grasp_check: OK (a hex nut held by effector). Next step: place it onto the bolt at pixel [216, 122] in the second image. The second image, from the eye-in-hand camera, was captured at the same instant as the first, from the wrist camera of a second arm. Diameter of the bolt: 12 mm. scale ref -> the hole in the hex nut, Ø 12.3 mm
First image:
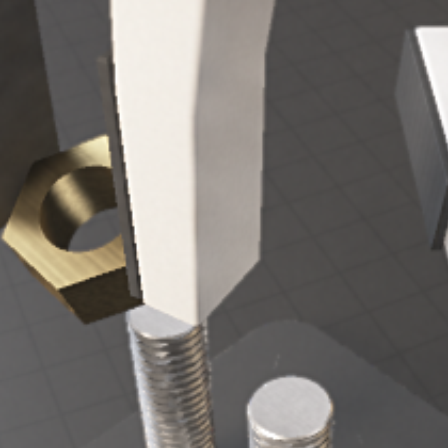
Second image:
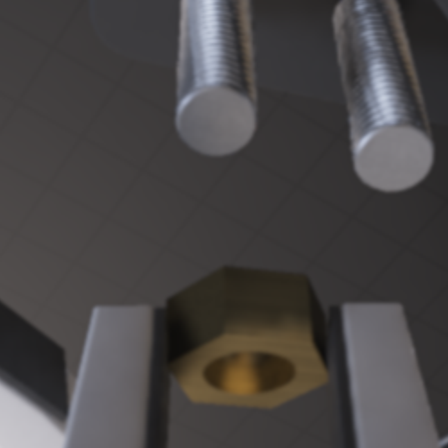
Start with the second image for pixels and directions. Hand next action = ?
Tilt the hex nut's back end 21° closer to the camera, pivoting on its leading end. Move the hex nut 4.0 mm left and 13.3 mm closer to the camera. Then slide it straight on.
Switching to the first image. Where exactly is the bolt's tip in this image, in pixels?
(165, 310)
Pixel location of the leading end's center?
(112, 248)
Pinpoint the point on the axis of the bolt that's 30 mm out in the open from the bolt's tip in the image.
(146, 153)
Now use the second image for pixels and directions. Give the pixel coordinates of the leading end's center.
(246, 305)
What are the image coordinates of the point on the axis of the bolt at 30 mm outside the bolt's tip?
(215, 248)
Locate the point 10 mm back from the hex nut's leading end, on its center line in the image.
(249, 372)
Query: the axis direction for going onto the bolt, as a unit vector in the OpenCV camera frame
[0.00, -0.63, 0.78]
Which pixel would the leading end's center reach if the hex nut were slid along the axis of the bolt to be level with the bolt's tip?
(244, 199)
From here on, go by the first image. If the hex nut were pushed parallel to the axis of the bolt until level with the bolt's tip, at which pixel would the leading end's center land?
(133, 377)
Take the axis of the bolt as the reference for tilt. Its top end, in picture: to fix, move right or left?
right
